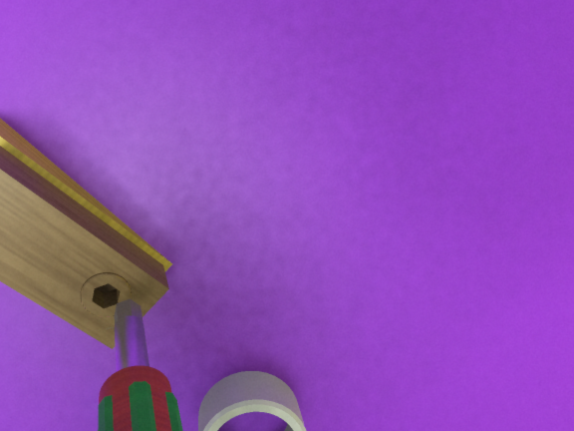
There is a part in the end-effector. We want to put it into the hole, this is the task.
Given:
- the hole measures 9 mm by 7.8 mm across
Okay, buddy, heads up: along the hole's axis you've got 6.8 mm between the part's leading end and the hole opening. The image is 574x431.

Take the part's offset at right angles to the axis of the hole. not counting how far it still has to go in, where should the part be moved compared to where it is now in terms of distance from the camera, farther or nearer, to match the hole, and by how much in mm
nearer, 1.5 mm
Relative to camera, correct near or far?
Near
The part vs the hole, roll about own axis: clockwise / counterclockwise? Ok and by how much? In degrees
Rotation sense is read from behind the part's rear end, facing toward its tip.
0 degrees
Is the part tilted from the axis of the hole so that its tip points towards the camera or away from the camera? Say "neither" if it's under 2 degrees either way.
neither
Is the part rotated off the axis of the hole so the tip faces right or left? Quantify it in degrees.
0 degrees
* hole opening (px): (106, 296)
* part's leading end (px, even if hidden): (127, 309)
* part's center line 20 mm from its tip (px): (131, 348)
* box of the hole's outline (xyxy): [92, 284, 119, 308]
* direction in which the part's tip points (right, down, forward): [-0.26, -0.39, 0.88]
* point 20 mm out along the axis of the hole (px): (107, 331)
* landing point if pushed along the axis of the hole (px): (126, 298)
